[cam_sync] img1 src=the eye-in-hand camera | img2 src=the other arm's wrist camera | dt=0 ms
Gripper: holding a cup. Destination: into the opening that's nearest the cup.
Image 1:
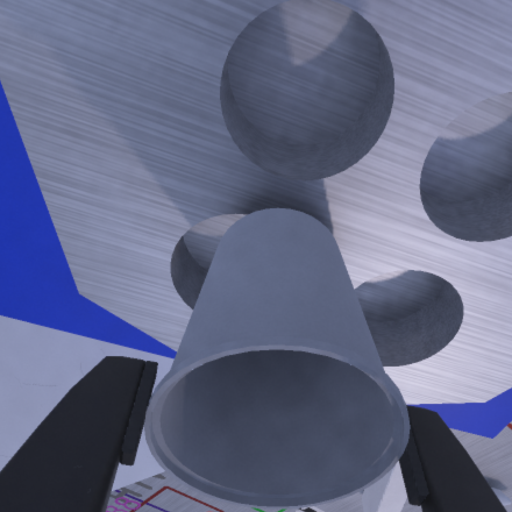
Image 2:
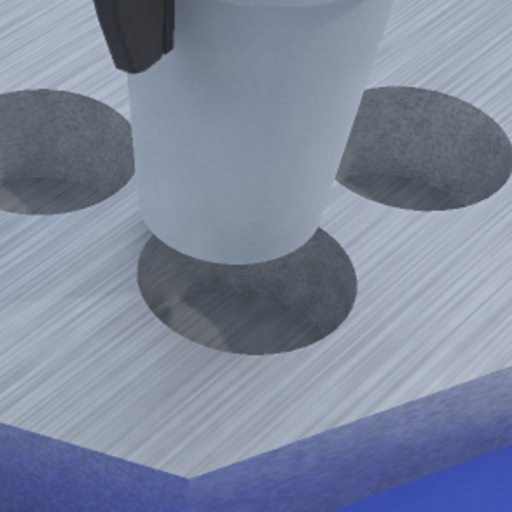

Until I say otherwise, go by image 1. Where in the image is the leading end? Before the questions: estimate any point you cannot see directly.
[278, 264]
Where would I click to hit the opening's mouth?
[239, 275]
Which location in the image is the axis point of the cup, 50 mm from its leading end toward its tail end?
[277, 408]
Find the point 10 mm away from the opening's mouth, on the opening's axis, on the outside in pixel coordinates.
[236, 296]
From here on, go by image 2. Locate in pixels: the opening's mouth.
[246, 275]
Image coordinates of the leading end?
[229, 201]
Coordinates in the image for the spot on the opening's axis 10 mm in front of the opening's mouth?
[252, 233]
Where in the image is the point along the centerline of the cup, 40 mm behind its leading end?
[252, 8]
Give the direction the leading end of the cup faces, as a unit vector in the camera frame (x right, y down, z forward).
[-0.01, 0.65, 0.76]
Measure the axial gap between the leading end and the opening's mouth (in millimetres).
5.8 mm
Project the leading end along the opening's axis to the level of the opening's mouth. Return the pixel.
[226, 225]
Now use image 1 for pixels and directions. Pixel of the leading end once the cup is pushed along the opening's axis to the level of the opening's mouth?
[278, 252]
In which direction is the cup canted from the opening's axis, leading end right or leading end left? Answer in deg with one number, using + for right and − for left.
0
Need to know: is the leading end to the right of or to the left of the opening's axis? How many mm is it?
right, 10.6 mm
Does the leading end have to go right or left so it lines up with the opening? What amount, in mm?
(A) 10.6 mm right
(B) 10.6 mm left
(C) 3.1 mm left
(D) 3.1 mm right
B
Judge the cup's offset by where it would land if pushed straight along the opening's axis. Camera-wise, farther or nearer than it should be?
Nearer
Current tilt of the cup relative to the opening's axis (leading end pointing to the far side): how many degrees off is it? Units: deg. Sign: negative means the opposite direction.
0
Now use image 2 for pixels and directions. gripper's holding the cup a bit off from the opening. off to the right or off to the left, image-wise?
to the left
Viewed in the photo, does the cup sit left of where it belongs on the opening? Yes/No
Yes
